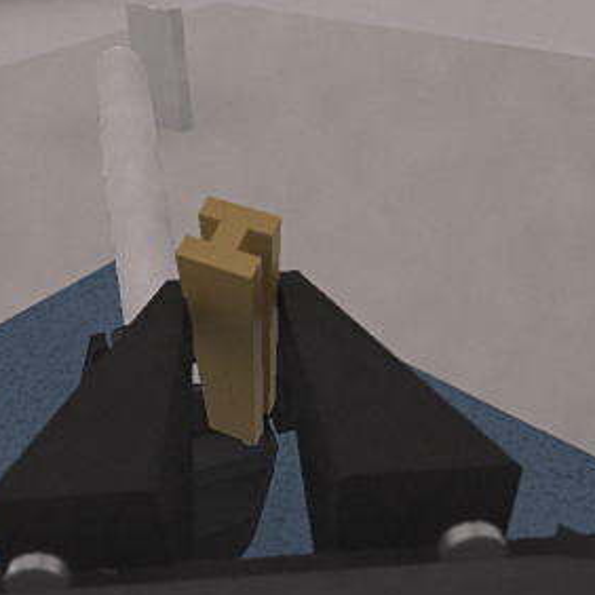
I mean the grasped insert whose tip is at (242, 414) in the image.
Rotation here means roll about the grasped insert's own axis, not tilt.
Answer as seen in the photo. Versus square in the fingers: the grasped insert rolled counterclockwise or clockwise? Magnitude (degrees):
27° clockwise
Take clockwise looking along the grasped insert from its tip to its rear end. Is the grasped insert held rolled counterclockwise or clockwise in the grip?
counterclockwise
